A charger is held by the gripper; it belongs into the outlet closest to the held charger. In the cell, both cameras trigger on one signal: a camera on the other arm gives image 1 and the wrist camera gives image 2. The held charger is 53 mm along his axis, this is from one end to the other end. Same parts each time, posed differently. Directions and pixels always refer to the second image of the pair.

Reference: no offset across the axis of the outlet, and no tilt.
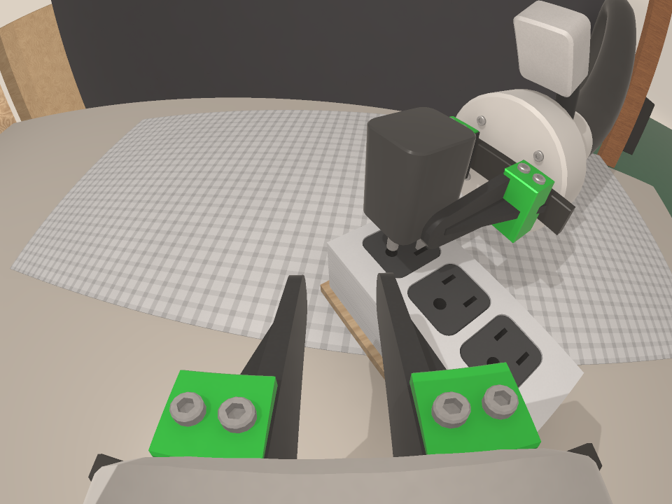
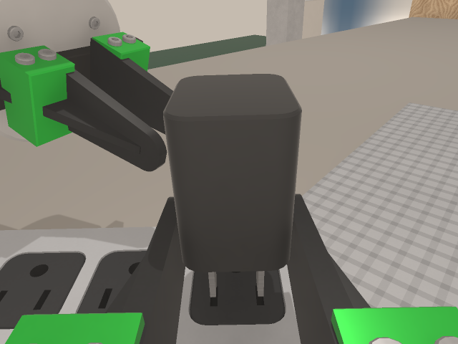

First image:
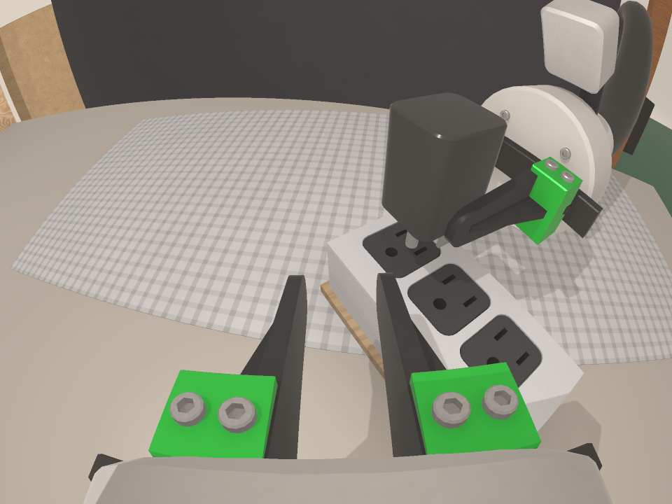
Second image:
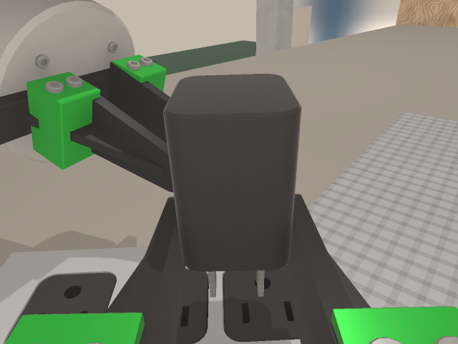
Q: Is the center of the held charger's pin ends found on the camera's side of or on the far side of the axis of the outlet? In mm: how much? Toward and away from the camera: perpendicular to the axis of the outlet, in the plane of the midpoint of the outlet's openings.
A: 2.1 mm to the camera's side

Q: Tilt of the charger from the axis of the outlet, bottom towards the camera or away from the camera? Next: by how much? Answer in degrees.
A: 0°

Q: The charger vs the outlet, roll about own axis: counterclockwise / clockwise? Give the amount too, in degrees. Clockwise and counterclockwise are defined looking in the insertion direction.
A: 2° clockwise

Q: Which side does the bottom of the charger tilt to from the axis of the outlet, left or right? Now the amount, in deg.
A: 0°
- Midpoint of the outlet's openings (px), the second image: (265, 297)
